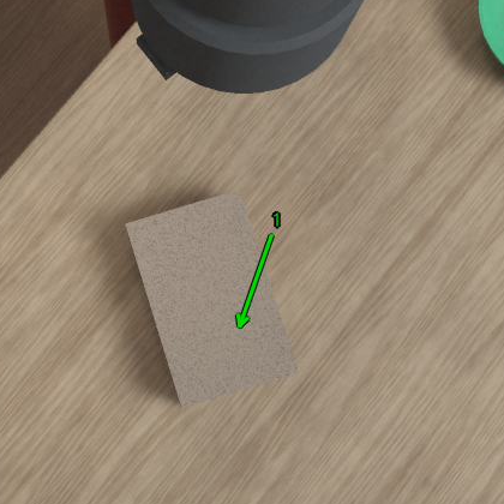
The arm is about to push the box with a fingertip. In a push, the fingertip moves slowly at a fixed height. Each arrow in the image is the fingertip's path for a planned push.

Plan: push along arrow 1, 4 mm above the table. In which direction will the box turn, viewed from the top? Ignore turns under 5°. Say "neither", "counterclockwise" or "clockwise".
clockwise
